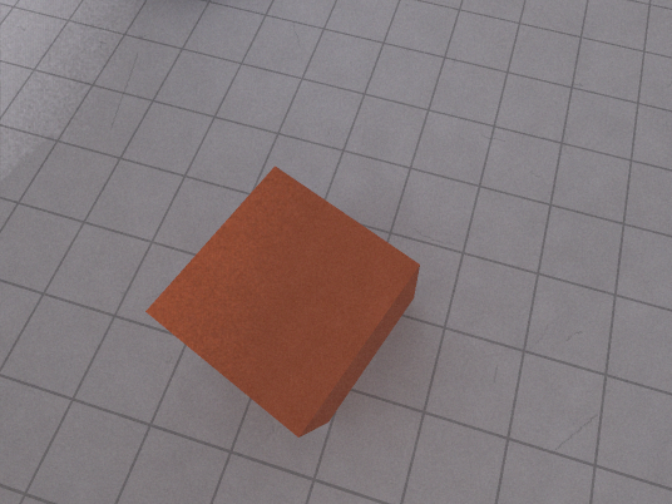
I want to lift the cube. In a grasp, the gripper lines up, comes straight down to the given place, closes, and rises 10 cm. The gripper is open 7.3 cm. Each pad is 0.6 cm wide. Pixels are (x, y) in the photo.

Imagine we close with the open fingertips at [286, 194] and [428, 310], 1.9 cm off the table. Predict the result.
It's held firmly, and lifts cleanly.
